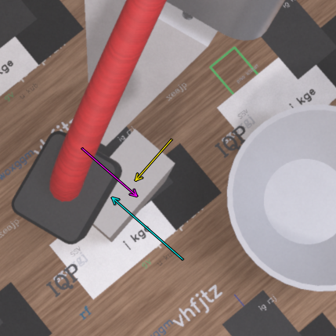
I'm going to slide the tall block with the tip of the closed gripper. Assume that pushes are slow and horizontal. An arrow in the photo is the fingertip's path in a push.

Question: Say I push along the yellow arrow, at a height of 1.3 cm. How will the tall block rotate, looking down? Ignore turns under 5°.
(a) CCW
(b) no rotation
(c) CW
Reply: b
